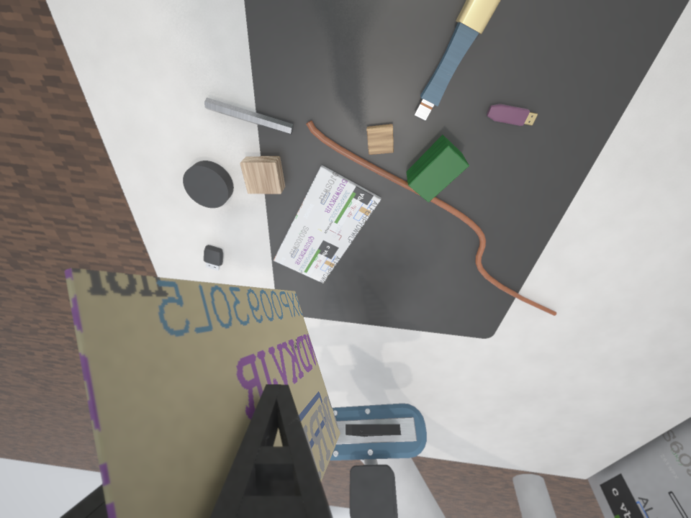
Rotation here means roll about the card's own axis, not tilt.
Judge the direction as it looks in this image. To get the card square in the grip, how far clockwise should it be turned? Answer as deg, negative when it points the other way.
19
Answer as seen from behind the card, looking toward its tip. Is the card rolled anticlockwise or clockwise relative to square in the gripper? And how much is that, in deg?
Anticlockwise, 19°
